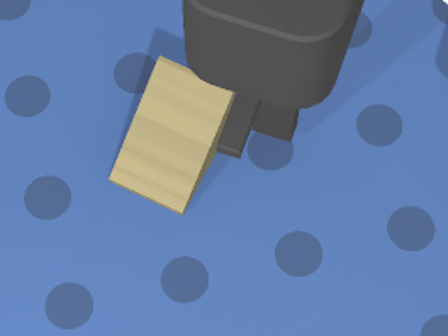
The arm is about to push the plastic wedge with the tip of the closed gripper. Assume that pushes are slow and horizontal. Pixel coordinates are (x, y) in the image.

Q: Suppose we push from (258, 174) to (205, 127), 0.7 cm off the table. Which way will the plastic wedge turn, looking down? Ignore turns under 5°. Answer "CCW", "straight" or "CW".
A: CCW
